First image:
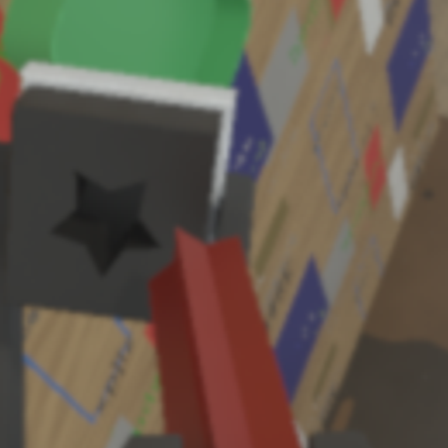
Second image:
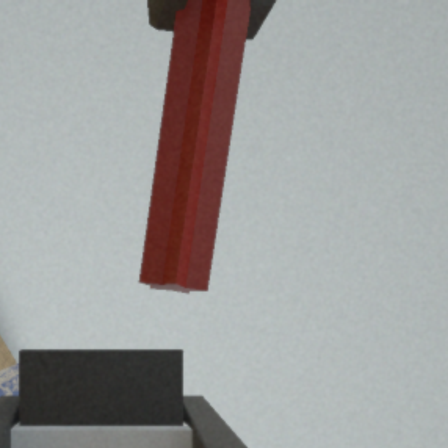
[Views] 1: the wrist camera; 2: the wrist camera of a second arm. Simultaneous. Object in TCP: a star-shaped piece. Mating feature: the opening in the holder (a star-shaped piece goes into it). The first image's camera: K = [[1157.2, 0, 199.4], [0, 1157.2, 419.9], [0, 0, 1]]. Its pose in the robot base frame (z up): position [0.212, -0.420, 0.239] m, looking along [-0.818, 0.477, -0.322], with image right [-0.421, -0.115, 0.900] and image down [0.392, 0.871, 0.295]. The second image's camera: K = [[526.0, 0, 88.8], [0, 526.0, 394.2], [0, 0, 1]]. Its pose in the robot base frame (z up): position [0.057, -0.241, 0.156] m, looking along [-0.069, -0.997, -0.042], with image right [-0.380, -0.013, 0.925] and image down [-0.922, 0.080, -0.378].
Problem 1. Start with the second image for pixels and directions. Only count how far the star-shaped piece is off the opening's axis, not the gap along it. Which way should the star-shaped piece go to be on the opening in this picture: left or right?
left

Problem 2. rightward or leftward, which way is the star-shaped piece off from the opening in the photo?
rightward

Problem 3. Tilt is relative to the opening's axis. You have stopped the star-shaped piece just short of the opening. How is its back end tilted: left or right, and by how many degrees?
Right, 8°

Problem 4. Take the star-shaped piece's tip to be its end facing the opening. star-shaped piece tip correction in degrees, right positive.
8

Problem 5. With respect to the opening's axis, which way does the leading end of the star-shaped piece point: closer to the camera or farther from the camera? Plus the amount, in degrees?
0°

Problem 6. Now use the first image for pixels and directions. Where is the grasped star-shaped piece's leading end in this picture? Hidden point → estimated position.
[200, 271]

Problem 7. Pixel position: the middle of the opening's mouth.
[106, 222]

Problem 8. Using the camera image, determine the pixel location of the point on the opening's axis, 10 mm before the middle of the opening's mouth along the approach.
[98, 244]

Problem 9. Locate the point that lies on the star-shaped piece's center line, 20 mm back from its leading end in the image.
[212, 330]

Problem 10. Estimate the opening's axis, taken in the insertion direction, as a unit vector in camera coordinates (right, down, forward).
[0.05, -0.47, 0.88]

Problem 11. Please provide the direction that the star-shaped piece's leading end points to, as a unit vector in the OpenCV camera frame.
[-0.08, -0.50, 0.86]

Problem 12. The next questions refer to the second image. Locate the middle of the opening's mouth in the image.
[100, 349]

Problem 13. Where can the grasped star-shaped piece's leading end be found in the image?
[172, 288]

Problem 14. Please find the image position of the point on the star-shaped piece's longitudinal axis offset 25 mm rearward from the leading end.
[189, 171]

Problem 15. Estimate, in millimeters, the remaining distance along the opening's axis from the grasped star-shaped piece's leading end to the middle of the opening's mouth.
13.4 mm

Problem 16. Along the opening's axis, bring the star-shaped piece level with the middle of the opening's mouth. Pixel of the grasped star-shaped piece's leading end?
[171, 349]

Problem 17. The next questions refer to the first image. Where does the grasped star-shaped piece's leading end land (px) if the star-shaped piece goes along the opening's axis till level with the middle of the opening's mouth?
[204, 241]
